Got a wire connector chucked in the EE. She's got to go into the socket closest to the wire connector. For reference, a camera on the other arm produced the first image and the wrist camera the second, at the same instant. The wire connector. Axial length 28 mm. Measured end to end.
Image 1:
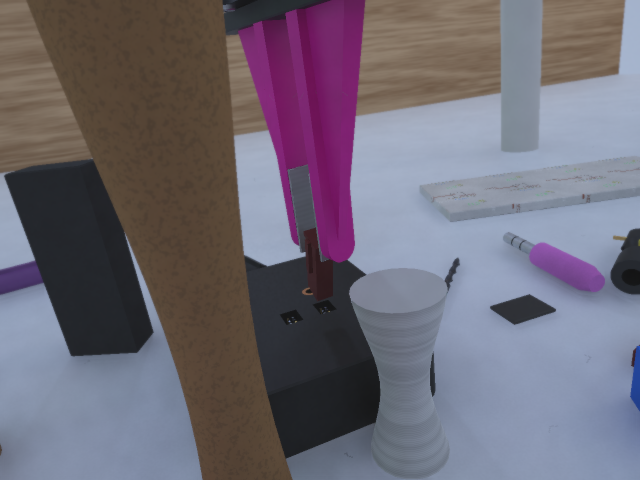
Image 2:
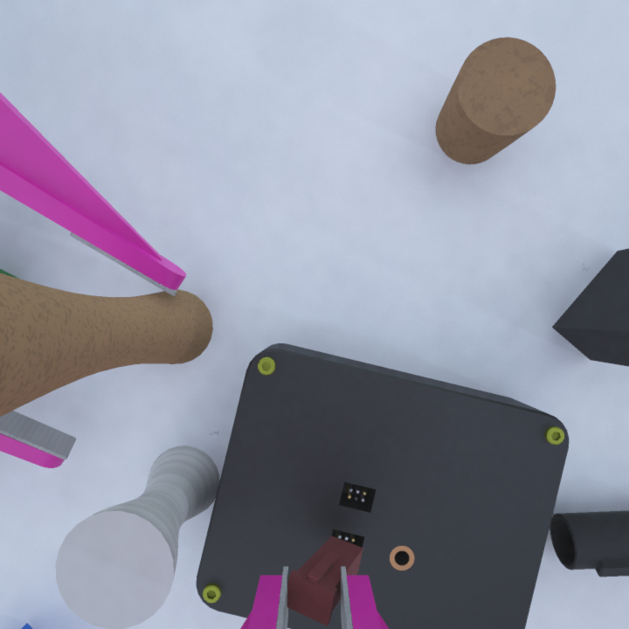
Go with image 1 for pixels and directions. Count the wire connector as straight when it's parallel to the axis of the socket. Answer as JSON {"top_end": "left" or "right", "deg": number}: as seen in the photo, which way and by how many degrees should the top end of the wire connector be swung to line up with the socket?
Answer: {"top_end": "left", "deg": 4}
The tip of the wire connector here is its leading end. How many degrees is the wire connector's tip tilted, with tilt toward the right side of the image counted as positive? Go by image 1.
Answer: -4°
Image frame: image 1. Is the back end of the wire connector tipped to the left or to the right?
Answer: right
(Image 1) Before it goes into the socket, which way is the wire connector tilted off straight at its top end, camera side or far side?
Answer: Camera side
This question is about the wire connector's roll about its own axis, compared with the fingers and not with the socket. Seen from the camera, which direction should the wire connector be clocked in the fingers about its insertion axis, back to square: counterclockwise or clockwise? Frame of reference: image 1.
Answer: counterclockwise
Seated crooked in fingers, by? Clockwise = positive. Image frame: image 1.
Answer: +14°
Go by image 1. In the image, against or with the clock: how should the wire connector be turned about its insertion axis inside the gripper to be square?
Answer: against the clock
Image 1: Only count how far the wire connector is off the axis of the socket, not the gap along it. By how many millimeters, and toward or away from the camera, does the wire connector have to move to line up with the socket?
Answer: 1 mm away from the camera.
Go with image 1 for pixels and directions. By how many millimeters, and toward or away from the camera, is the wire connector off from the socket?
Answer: 1 mm toward the camera.
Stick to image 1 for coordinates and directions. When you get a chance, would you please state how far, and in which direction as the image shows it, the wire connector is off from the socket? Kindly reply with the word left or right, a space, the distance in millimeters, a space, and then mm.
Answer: left 1 mm
